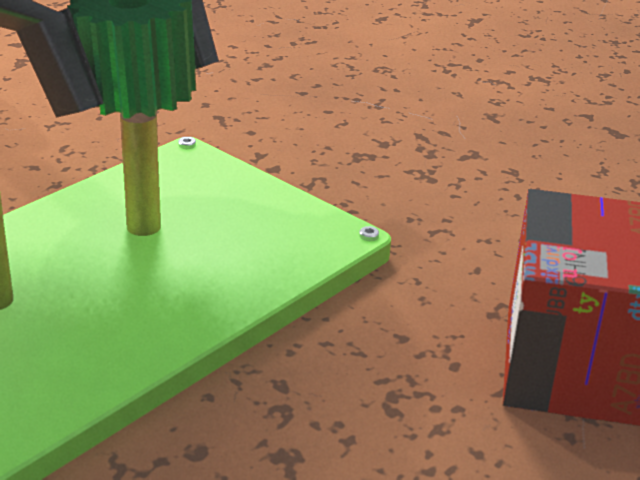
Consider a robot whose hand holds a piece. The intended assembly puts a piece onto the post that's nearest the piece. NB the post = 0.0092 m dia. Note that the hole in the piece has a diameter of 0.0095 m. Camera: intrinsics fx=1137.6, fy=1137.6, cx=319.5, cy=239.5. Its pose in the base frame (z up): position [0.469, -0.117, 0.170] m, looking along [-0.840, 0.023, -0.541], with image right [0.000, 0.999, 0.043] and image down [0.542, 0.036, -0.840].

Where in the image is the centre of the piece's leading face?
(137, 90)
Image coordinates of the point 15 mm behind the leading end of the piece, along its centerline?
(132, 34)
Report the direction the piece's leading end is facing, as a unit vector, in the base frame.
[-0.03, 0.03, -1.00]
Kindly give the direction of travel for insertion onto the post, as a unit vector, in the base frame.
[0.00, 0.00, -1.00]
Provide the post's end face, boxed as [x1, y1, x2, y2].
[119, 106, 156, 122]
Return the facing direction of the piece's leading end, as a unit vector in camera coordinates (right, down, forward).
[-0.01, 0.82, 0.57]
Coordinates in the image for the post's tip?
(138, 114)
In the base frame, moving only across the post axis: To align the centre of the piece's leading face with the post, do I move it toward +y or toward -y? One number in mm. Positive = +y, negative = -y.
-0.1
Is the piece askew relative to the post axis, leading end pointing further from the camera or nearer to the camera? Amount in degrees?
1° further
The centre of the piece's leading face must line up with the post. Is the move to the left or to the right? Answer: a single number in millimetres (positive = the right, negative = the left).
-0.1
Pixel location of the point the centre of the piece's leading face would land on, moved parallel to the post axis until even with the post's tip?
(138, 114)
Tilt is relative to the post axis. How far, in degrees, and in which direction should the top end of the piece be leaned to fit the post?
2° to the right
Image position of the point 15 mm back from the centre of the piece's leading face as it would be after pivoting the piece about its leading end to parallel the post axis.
(134, 33)
